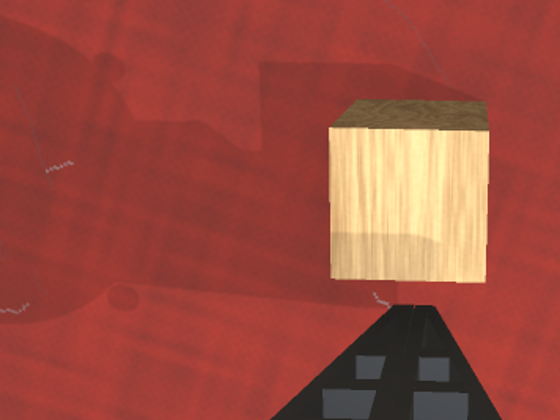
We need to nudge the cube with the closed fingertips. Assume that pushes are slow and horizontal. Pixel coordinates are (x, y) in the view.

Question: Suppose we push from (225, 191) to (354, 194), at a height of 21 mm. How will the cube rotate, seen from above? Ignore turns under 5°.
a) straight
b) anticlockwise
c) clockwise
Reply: a
